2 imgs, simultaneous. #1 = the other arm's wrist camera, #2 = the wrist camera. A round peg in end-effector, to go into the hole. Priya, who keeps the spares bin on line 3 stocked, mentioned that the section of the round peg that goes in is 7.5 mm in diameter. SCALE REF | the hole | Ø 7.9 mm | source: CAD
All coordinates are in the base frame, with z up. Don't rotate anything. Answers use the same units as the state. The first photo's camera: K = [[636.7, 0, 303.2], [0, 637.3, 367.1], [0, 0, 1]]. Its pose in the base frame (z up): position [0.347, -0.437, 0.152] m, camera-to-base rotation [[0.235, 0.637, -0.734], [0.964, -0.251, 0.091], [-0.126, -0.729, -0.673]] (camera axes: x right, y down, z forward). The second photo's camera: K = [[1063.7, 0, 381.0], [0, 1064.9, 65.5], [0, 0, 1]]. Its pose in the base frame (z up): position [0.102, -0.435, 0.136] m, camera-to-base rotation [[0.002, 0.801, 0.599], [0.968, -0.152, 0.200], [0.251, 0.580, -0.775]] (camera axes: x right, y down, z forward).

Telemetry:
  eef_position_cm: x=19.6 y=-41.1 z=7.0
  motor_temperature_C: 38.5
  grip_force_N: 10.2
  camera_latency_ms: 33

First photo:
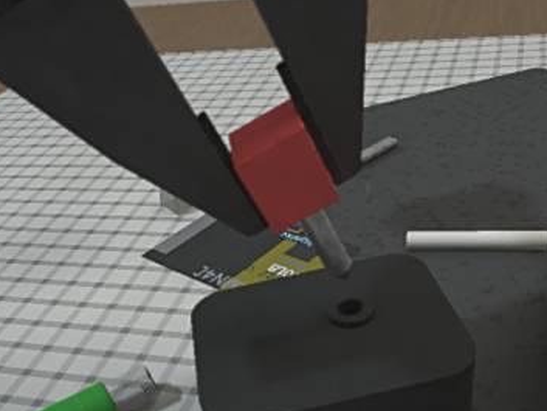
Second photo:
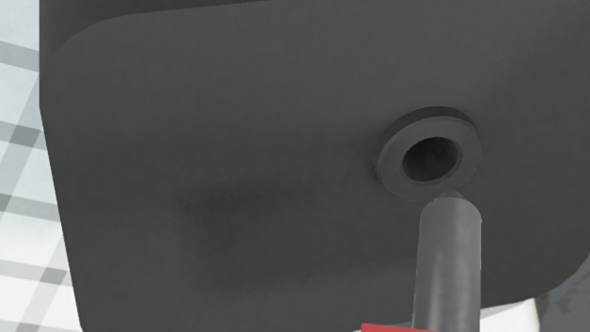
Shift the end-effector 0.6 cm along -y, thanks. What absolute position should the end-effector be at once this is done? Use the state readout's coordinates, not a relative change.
x=19.6 y=-41.7 z=7.0

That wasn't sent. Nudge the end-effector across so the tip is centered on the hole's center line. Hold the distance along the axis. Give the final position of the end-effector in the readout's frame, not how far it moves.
x=19.8 y=-41.1 z=7.0
